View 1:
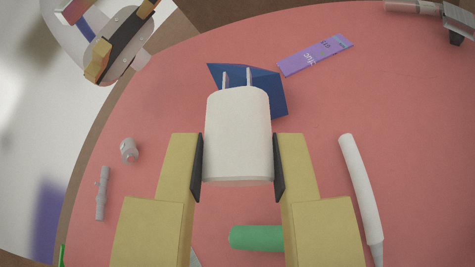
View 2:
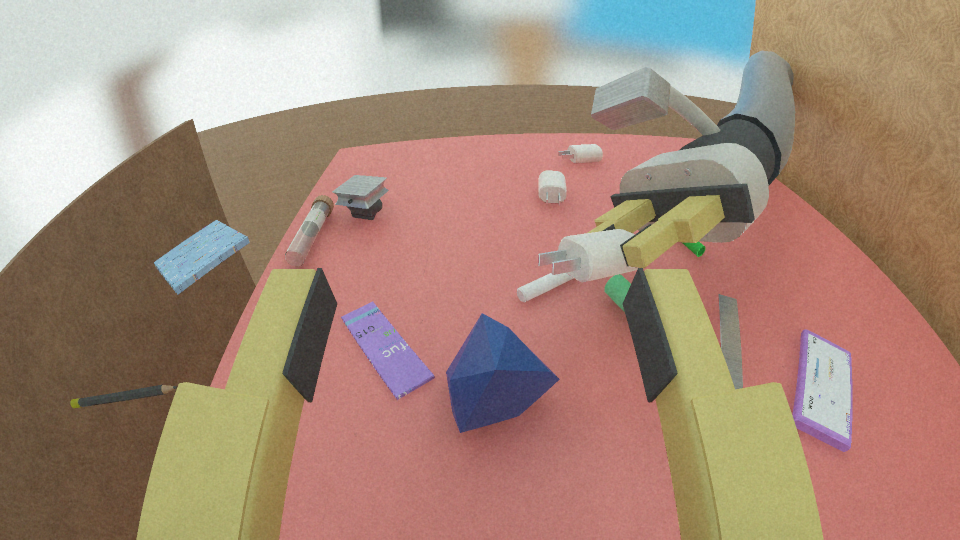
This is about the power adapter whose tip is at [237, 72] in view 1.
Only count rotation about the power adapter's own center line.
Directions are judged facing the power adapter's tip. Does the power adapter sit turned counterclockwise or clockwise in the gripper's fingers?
clockwise

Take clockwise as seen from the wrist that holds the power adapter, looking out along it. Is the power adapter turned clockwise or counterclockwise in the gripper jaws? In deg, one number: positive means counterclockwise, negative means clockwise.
15.1

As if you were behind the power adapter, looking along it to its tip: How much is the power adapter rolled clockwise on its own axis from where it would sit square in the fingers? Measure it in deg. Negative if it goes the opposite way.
-15.1
